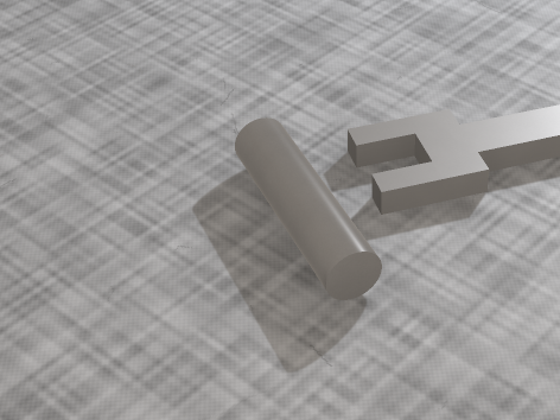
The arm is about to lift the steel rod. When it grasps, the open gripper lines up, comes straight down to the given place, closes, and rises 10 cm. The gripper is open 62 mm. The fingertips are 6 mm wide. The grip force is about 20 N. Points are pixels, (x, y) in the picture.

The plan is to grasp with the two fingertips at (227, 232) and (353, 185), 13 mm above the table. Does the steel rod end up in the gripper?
Yes
